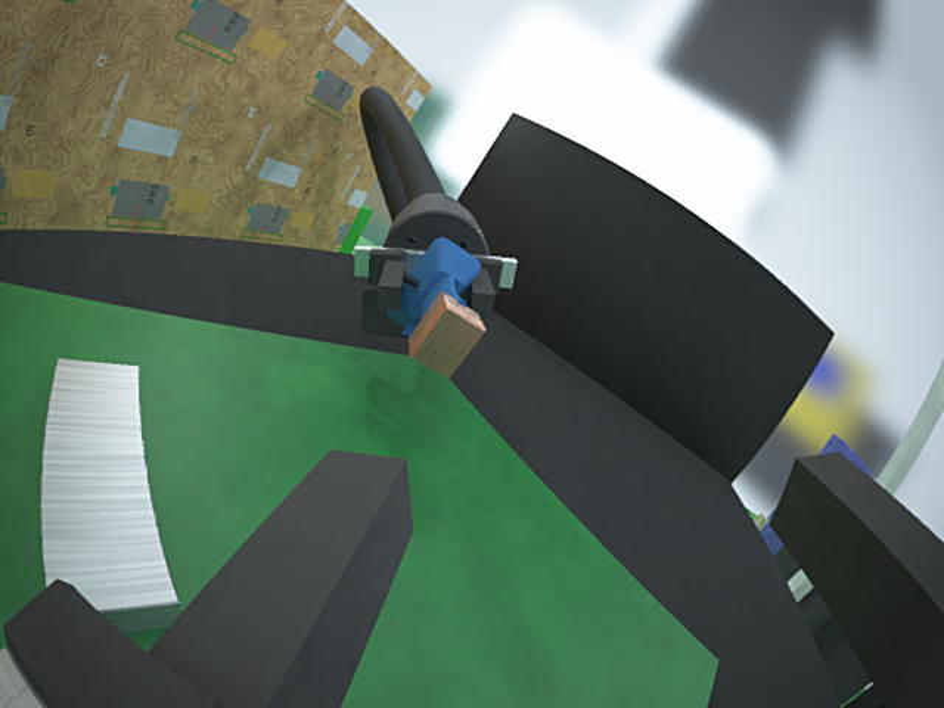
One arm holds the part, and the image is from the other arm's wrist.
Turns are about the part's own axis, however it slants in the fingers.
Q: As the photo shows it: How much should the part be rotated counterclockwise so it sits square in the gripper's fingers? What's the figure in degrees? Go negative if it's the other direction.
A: 29
